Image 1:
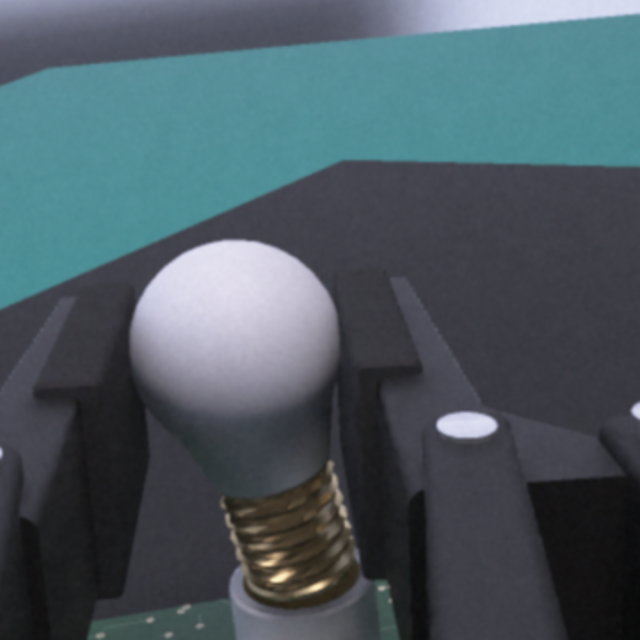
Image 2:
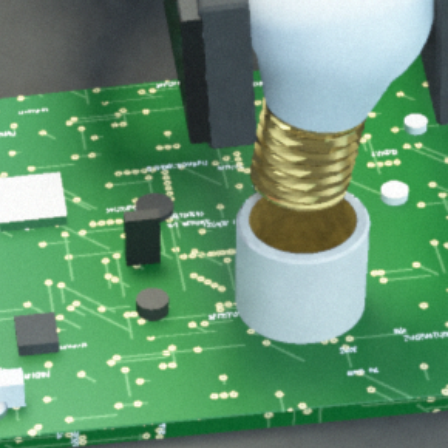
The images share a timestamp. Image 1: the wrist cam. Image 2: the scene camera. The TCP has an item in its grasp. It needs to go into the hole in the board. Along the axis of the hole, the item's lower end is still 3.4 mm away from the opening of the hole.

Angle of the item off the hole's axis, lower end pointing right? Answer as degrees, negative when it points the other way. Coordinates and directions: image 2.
-8
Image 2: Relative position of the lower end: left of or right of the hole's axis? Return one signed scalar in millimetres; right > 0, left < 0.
-0.8
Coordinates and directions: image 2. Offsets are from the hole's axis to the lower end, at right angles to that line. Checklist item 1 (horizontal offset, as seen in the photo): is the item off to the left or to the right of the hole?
Left
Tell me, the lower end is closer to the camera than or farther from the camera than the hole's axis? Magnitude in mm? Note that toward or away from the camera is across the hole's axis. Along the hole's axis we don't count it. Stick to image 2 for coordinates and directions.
4.0 mm farther
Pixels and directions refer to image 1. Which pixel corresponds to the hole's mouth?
(301, 575)
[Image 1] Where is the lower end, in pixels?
(302, 568)
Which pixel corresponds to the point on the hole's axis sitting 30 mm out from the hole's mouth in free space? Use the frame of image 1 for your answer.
(272, 348)
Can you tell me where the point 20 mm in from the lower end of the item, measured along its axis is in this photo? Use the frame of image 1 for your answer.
(257, 419)
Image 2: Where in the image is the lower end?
(298, 181)
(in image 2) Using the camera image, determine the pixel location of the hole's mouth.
(302, 219)
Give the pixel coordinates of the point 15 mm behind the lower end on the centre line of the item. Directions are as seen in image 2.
(318, 94)
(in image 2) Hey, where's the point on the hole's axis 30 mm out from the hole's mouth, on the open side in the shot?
(309, 40)
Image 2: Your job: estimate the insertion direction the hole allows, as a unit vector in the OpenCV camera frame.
[0.12, 0.72, 0.68]
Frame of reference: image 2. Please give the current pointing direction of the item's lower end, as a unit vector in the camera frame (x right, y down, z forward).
[-0.02, 0.72, 0.69]
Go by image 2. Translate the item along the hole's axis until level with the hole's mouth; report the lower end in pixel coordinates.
(297, 200)
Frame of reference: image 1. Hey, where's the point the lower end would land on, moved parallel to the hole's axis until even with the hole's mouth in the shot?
(305, 593)
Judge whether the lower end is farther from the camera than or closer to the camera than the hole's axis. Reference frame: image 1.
closer
